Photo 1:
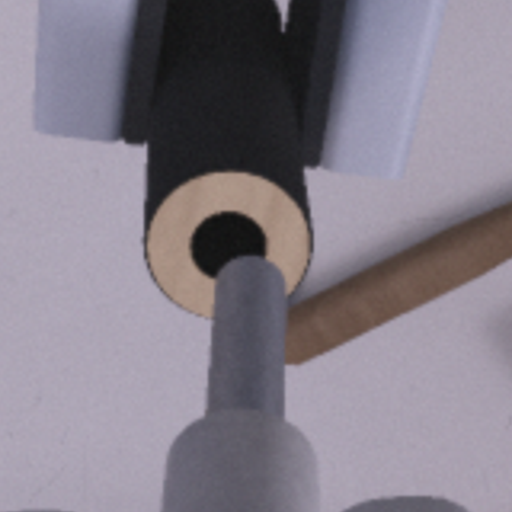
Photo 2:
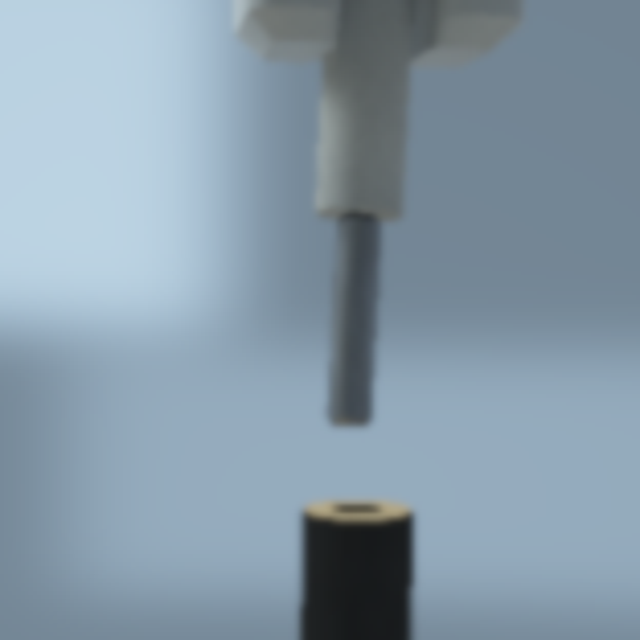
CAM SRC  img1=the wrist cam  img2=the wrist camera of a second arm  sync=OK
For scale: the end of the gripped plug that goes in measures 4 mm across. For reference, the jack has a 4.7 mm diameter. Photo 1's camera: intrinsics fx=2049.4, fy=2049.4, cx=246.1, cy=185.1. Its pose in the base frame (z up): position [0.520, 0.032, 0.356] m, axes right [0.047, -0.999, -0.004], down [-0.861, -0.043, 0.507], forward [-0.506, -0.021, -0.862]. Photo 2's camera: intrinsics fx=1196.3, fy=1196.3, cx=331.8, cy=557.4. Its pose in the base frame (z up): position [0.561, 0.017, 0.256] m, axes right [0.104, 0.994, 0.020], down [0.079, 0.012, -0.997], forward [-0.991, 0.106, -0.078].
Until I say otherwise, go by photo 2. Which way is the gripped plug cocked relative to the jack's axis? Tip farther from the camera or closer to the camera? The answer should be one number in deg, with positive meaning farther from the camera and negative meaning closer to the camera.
-6
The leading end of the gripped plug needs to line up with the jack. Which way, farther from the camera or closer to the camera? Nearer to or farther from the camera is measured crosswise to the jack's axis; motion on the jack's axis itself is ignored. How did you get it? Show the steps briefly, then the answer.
Photo 2: tip at (349, 426), jack at (357, 509)
Photo 1: tip at (250, 281), jack at (228, 246)
Let g be the gap along the axis, d the offset away from photo 2's camera, and s the offset to the right in photo 2
s ≈ -0.9 mm
In photo 2 it looks 7.2 mm out along the axis: 0.98 g + 0.18 d = 7.2
In photo 1 it looks 2.0 mm out along the axis: 0.41 g + 0.89 d - 0.19 s = 2.0
Solving: g = 7.6 mm, d = -1.5 mm
So: farther
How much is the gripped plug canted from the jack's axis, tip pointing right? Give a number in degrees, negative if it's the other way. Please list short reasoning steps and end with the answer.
Tip at (349, 426)
30 mm back along its center line: (366, 69)
If it were straight, that would be at (353, 59)
The difference has a component of 13.4 px right
At about 12.03 px/mm, that's 13.4 / 12.03 = 1.1 mm
Its tail end leans asin(1.1 / 30) = 2° that way, so its tip points left
So: -2
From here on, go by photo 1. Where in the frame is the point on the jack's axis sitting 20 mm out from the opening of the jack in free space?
(236, 408)
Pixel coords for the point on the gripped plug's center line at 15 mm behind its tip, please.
(243, 436)
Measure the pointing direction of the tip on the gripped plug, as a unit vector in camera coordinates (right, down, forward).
[0.03, -0.47, 0.88]
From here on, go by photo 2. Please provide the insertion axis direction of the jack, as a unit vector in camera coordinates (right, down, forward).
[-0.01, 0.98, 0.22]
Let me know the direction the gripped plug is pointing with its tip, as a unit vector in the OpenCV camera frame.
[-0.05, 0.99, 0.11]
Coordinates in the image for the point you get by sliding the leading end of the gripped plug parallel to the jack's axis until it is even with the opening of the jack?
(348, 512)
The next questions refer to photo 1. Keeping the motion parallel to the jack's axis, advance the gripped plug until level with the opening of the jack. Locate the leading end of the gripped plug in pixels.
(247, 227)
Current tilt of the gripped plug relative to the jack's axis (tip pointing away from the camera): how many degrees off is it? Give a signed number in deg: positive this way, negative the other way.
-6
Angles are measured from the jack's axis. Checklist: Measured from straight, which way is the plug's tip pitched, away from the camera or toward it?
The tip is pitched 6° toward the camera.
